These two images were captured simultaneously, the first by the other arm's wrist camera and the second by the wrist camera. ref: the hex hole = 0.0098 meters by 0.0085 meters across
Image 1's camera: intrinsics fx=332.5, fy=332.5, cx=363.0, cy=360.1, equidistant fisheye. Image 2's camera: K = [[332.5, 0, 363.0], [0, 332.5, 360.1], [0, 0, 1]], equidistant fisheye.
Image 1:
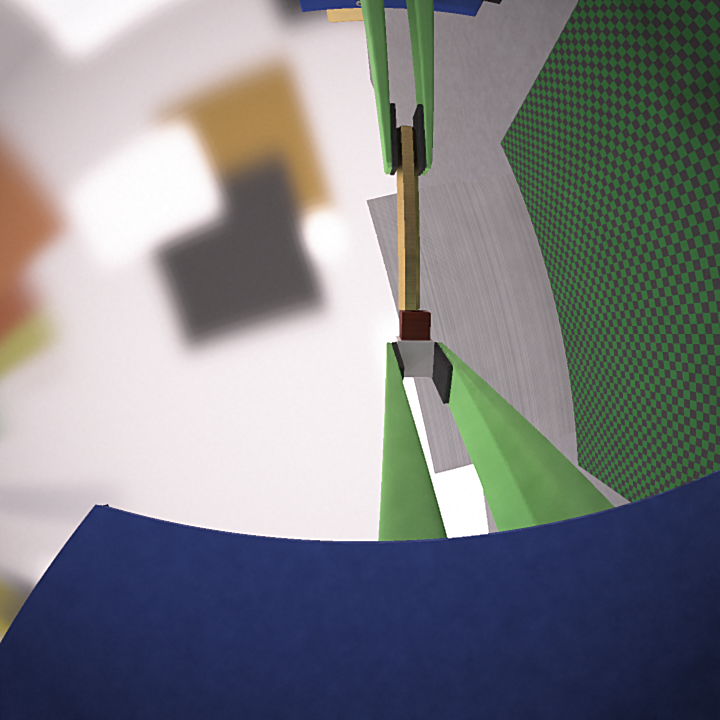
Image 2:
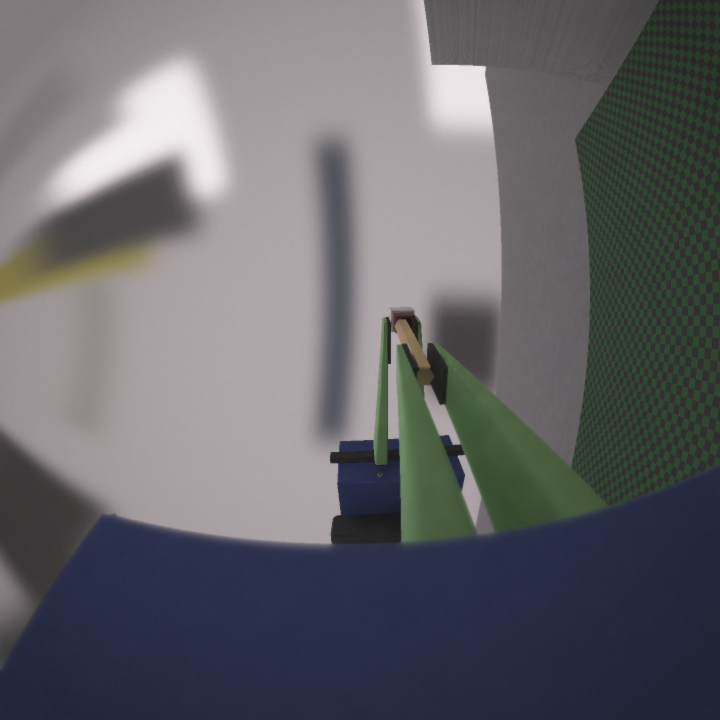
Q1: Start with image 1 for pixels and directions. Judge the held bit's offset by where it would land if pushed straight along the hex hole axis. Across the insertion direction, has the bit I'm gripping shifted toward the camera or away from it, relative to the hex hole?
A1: It has shifted toward the camera.
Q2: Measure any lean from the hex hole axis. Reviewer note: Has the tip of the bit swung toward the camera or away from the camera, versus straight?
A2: The tip has swung 4° away from the camera.
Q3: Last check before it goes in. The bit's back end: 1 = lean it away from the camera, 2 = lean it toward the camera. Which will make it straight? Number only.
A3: 1
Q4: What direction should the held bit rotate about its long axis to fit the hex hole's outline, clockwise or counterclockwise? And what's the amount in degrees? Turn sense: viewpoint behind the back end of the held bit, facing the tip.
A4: 0°
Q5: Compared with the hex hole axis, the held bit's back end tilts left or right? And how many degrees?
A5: left, 1°
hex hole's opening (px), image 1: (414, 310)
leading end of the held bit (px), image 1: (409, 309)
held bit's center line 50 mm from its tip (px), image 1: (407, 193)
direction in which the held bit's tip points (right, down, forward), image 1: [0.02, 0.95, 0.31]
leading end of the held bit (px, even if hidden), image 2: (401, 325)
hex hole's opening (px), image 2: (405, 324)
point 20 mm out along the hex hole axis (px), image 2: (411, 330)
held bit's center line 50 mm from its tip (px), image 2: (413, 351)
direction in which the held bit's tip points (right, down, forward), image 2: [0.00, -0.35, 0.94]
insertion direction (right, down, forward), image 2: [-0.02, -0.28, 0.96]
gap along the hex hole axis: 0.4 mm
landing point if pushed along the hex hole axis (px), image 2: (401, 325)
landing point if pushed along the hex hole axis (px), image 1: (409, 310)
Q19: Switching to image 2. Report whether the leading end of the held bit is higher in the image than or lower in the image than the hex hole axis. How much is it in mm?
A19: lower, 0.7 mm
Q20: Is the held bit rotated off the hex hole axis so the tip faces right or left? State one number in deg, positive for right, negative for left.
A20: +1
